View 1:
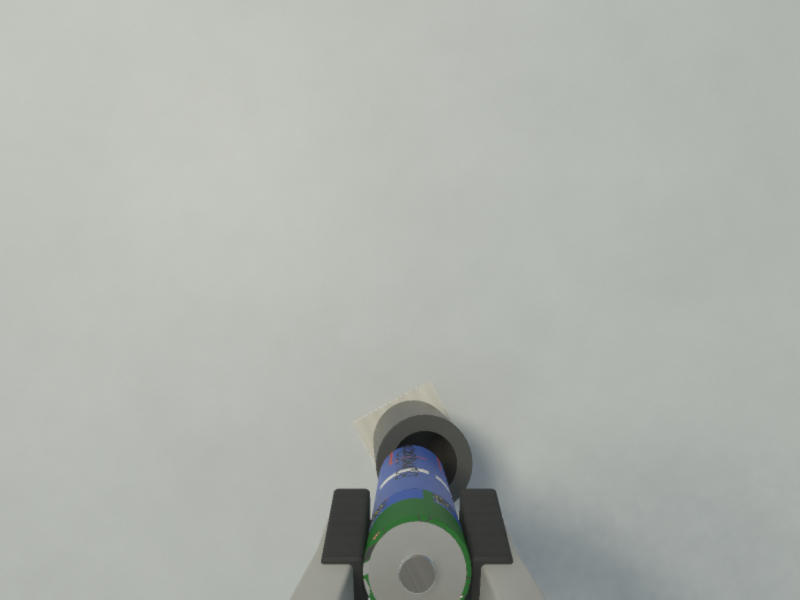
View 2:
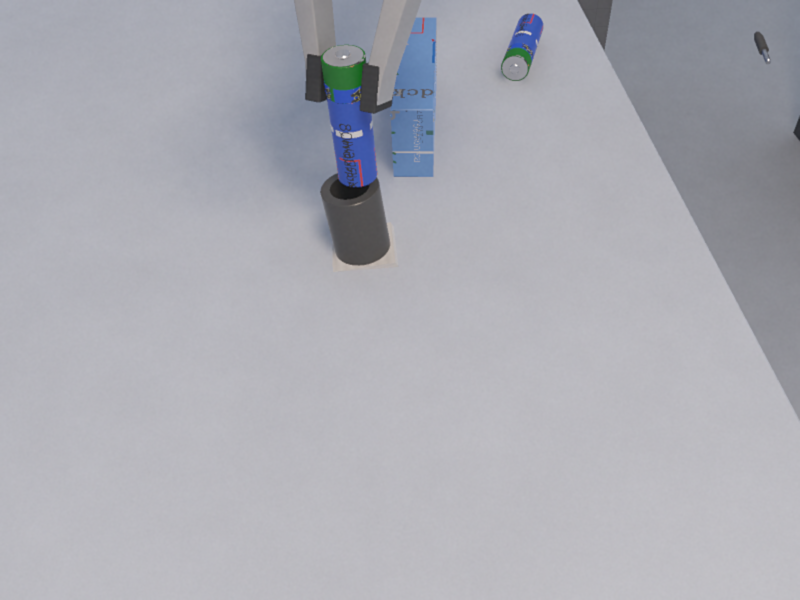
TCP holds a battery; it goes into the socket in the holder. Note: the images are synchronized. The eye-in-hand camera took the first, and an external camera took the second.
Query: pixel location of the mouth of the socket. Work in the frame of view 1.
(424, 464)
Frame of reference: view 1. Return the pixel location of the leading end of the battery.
(412, 478)
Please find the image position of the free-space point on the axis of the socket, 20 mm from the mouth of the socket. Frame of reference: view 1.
(432, 479)
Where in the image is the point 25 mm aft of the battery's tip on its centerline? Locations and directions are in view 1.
(413, 502)
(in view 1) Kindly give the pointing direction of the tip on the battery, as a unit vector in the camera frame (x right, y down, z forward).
[0.00, 0.07, 1.00]
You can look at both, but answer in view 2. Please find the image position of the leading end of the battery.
(357, 174)
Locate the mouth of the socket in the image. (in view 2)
(349, 186)
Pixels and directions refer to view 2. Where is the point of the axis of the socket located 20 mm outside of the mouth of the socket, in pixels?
(342, 156)
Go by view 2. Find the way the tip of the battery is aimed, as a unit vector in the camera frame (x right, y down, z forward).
[0.05, 0.68, 0.73]
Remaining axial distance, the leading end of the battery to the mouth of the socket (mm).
6.8 mm
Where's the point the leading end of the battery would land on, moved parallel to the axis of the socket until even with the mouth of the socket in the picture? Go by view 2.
(359, 185)
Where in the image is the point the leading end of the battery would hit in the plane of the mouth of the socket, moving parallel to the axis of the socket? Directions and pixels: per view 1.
(410, 473)
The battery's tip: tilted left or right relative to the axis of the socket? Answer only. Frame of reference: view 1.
right
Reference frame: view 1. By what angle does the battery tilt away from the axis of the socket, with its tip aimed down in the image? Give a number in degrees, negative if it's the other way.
-0.1
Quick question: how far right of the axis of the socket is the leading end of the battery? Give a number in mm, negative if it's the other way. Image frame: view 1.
-4.9
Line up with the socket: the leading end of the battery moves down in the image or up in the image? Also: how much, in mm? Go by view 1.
2.9 mm up
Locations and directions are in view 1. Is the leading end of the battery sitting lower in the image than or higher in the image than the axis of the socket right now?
lower
